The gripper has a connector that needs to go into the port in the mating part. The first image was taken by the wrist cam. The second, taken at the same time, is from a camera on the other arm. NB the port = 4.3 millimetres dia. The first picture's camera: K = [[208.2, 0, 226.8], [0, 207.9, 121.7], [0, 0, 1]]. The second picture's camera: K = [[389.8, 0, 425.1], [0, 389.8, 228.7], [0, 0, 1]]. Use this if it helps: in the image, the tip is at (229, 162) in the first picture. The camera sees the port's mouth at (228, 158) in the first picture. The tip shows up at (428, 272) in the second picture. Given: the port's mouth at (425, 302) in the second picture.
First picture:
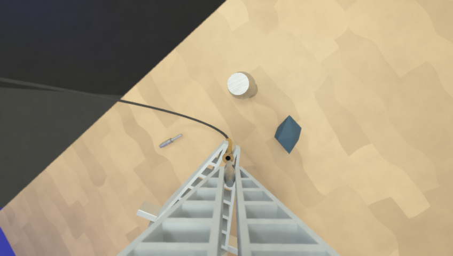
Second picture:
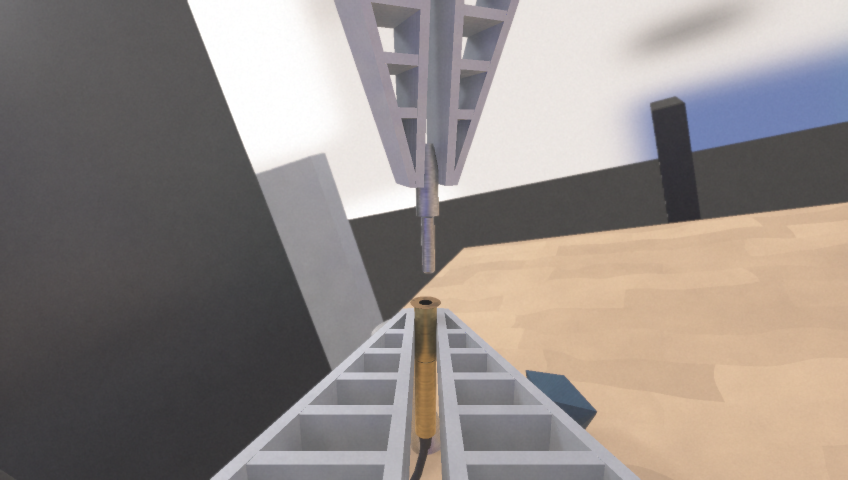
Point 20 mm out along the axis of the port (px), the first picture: (227, 168)
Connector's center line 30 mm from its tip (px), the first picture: (229, 177)
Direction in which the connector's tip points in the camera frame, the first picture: [0.00, -0.12, 0.99]
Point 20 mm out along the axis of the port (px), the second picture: (425, 241)
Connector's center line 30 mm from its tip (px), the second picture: (426, 175)
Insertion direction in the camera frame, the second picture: [0.00, 0.97, 0.23]
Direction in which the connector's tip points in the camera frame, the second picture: [0.02, 0.99, 0.15]
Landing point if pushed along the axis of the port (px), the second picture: (428, 301)
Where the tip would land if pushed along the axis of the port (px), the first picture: (229, 158)
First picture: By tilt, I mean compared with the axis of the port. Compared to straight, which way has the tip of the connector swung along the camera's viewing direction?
Away from the camera
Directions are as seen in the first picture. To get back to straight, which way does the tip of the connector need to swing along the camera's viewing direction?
Toward the camera
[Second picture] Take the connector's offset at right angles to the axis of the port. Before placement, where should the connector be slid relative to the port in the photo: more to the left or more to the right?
It should be slid more to the left.
